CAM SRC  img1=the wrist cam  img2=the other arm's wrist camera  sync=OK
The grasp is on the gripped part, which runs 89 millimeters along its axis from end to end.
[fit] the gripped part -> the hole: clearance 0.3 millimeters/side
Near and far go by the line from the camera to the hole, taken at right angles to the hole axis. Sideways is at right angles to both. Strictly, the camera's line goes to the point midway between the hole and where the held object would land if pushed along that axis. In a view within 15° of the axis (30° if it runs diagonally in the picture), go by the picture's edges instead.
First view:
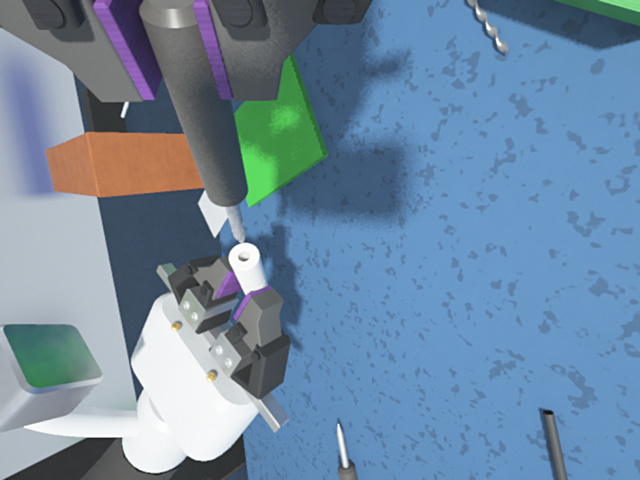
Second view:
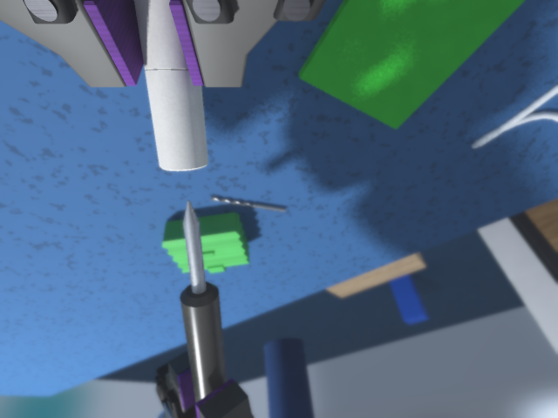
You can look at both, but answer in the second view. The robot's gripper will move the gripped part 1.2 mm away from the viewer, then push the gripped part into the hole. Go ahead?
No. That move goes the wrong way. Swing the gripped part's back end 2.2° toward the viewer, pivoting on its tip. Move the gripped part 1.2 mm toward the viewer. Then slide it straight in.
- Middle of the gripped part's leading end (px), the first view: (242, 243)
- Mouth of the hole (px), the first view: (244, 255)
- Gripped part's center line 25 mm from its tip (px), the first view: (232, 207)
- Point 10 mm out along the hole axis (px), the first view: (239, 244)
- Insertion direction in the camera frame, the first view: [-0.03, 0.48, 0.87]
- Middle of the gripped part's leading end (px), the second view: (188, 200)
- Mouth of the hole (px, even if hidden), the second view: (184, 165)
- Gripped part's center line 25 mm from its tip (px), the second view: (197, 271)
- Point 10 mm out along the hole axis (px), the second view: (188, 199)
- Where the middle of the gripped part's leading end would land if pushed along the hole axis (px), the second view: (184, 164)
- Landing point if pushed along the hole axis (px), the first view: (246, 255)
